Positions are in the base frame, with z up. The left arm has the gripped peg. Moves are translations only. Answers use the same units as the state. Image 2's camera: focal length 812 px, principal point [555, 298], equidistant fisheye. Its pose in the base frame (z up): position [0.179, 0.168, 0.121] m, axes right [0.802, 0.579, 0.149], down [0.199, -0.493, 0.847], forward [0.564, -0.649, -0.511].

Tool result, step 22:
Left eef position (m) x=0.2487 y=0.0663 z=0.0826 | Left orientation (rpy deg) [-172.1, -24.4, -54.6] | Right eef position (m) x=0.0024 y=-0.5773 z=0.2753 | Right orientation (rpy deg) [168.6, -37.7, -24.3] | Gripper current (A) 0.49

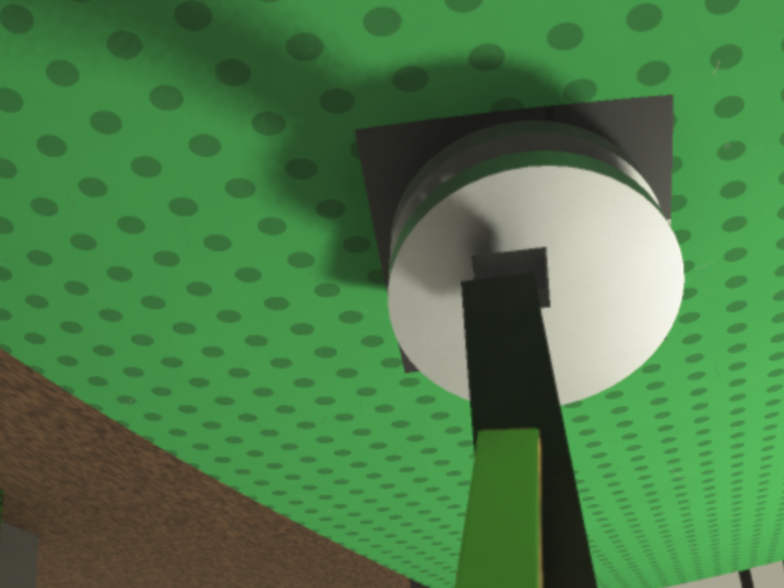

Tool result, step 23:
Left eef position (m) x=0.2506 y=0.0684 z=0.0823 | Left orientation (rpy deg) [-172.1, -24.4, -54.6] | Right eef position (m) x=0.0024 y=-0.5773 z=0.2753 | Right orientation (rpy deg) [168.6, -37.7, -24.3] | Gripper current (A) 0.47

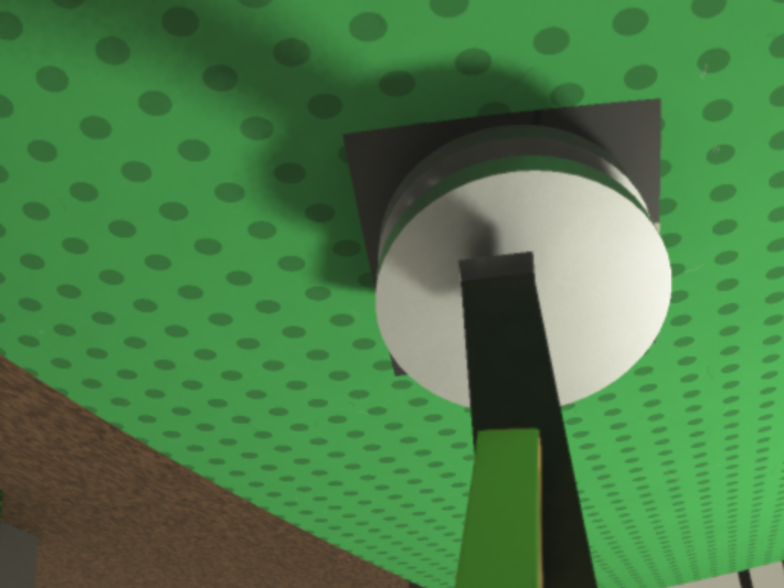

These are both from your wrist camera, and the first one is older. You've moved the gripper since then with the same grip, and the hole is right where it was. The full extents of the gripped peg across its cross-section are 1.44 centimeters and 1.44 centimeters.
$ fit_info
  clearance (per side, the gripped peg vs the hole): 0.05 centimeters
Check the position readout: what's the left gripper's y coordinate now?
0.0684 m
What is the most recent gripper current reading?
0.47 A
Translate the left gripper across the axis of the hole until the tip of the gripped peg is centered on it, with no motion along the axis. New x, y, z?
x=0.2506 y=0.0687 z=0.0822
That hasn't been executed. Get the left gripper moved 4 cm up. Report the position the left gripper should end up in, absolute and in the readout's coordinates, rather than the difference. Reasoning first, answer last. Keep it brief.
Now at x=0.2506 y=0.0684 z=0.0823
Move by x=0.0000 y=0.0000 z=0.0400
x: 0.2506 + 0.0000 = 0.2506
y: 0.0684 + 0.0000 = 0.0684
z: 0.0823 + 0.0400 = 0.1223
So: x=0.2506 y=0.0684 z=0.1223
